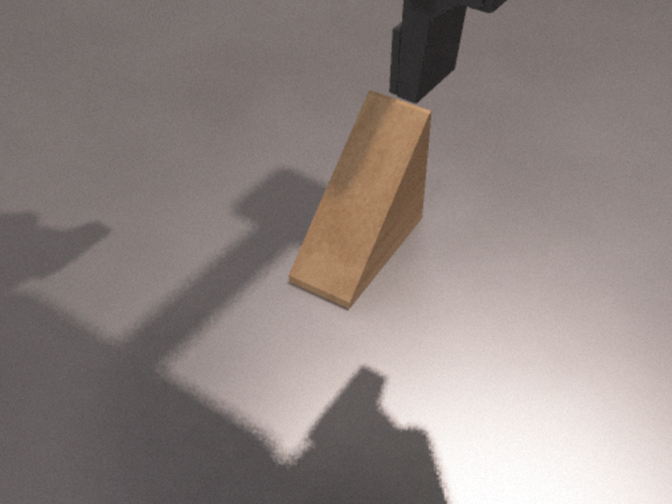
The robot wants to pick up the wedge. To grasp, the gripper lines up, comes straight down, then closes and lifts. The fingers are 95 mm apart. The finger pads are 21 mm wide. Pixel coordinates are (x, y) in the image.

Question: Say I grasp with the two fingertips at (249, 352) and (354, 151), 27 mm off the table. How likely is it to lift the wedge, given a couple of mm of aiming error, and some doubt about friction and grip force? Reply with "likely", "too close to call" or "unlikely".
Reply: unlikely
